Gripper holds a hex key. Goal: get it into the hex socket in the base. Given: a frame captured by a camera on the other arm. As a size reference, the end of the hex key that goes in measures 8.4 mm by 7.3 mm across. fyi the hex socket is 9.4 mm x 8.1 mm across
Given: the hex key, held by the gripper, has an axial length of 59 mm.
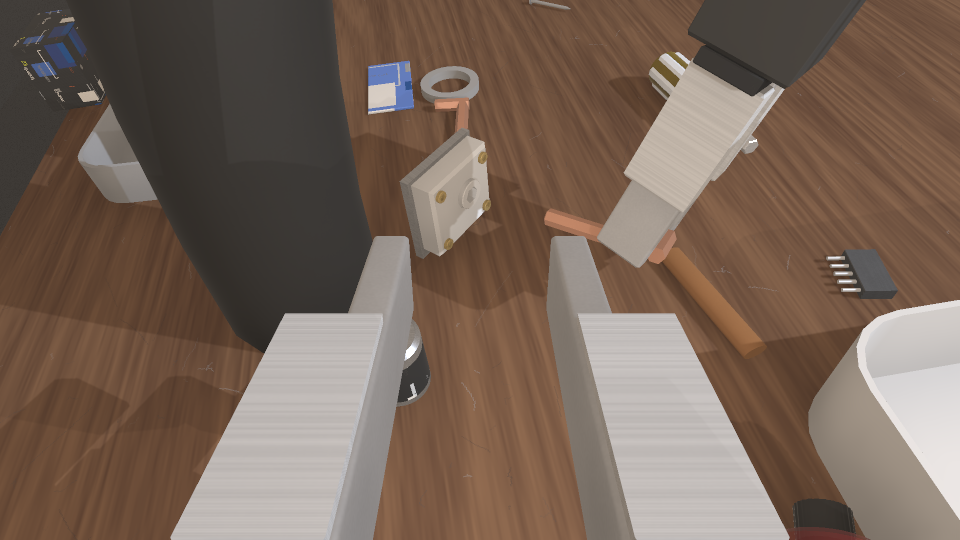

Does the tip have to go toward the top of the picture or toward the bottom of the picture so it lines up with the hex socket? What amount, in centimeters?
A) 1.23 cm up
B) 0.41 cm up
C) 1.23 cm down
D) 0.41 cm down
D

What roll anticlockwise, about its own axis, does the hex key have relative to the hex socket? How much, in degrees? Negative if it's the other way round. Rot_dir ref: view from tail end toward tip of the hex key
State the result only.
-20

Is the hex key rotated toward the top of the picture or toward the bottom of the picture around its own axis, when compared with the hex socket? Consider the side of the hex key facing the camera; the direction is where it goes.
up

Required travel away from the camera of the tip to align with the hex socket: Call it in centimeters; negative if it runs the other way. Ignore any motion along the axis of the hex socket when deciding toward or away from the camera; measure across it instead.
-0.42

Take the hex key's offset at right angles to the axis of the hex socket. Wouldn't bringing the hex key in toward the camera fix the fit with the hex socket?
Yes

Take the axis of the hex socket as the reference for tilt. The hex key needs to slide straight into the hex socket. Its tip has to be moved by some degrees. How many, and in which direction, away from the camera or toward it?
4 degrees, away from the camera.

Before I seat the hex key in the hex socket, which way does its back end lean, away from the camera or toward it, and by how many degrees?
Away from the camera, by 4 degrees.

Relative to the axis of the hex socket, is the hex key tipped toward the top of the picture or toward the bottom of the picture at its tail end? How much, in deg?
up, 4°
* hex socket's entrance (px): (472,194)
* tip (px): (546,216)
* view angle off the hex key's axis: 73°

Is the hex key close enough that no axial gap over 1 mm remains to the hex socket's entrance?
no
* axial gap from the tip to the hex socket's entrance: 4.07 cm
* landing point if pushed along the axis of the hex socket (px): (478,188)
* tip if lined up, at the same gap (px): (540,222)
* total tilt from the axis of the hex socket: 6°
